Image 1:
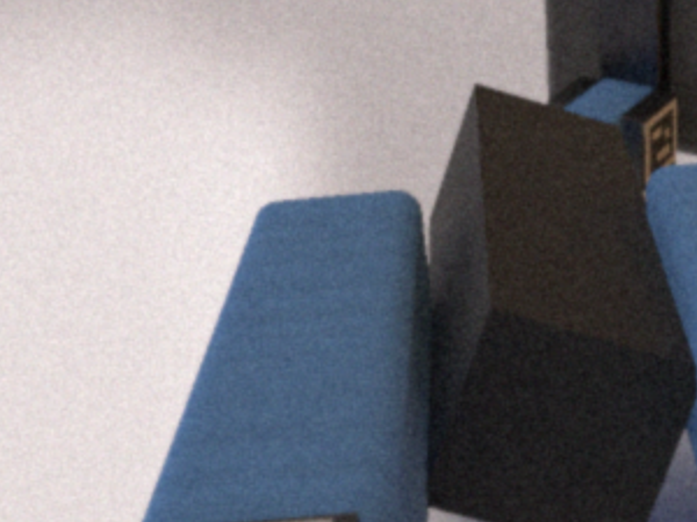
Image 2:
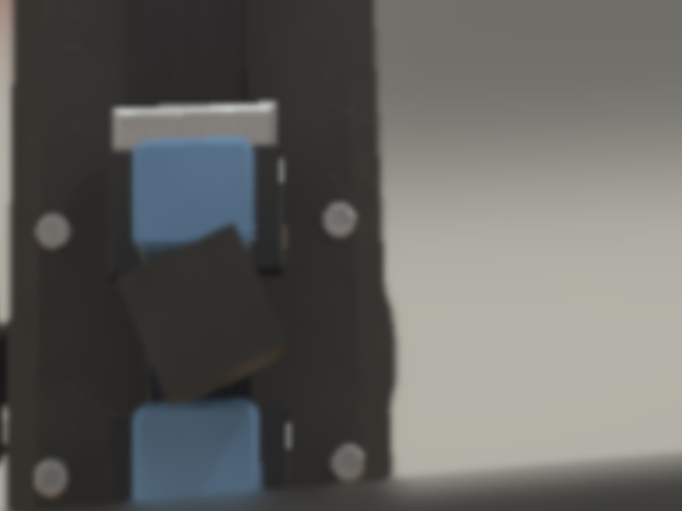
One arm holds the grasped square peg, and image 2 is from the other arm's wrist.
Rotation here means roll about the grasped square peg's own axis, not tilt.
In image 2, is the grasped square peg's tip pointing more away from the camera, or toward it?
Toward
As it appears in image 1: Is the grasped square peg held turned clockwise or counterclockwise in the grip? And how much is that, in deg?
23° clockwise
